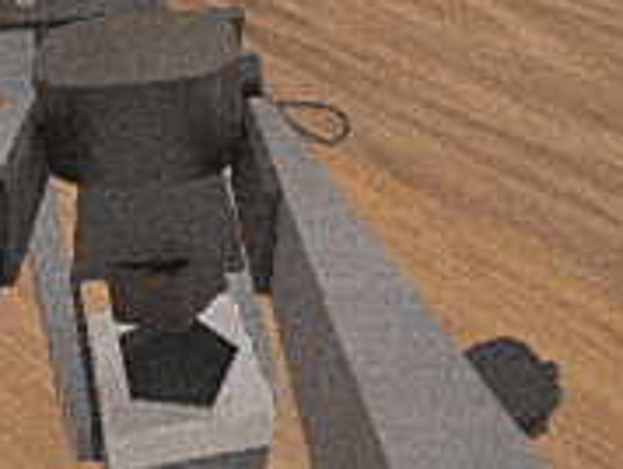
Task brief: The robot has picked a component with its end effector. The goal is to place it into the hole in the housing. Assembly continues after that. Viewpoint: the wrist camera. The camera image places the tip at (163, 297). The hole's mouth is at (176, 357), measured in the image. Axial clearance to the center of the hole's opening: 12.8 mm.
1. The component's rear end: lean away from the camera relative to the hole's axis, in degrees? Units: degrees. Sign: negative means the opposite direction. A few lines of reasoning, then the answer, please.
If it were straight, the component would be seen about 42° from end-on
It's seen about 51° from end-on
Its rear end leans 51 - 42 = 9° away from the camera, so its tip points toward the camera
Answer: 9
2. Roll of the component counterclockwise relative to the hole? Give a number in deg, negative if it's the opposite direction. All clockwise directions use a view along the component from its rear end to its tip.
-12
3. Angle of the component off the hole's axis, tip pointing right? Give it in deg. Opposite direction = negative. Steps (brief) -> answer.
Tip at (163, 297)
30 mm back along its center line: (146, 140)
If it were straight, that would be at (168, 156)
The difference has a component of 24.1 px left
At about 6.66 px/mm, that's 24.1 / 6.66 = 3.6 mm
Its rear end leans asin(3.6 / 30) = 7° that way, so its tip points right
Answer: 7
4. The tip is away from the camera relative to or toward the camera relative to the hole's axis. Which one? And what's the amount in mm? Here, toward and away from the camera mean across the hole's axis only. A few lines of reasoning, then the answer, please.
Tip at (163, 297), hole at (176, 357)
Gap along the axis ≈ 12.8 mm
Pushed straight in, it lands at (161, 347)
Its miss has a component of 9.3 px away from the camera
Scale that way ≈ 4.62 px/mm
Offset = 9.3 / 4.62 = 2.0 mm
Answer: 2.0 mm away
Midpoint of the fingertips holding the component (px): (142, 136)
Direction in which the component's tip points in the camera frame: [0.09, 0.90, 0.42]
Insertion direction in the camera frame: [-0.02, 0.83, 0.56]
